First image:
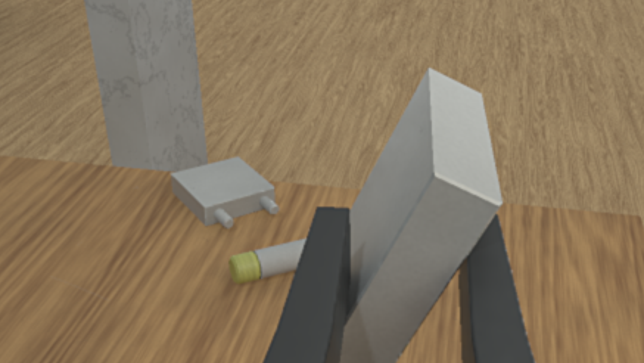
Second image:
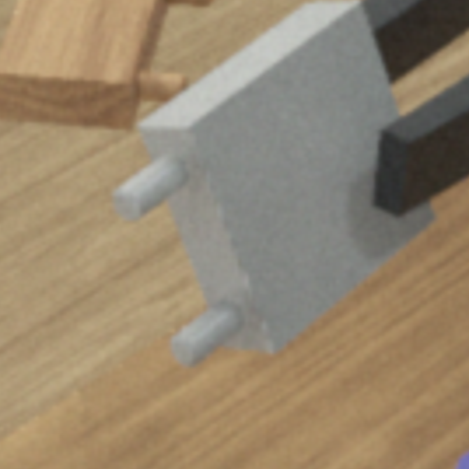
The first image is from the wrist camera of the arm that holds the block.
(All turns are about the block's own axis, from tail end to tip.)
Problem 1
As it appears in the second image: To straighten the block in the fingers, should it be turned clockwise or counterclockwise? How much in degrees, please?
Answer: Clockwise, 25°

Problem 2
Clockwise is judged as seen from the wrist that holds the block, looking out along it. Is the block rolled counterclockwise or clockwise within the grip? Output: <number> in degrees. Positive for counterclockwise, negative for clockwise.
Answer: -25
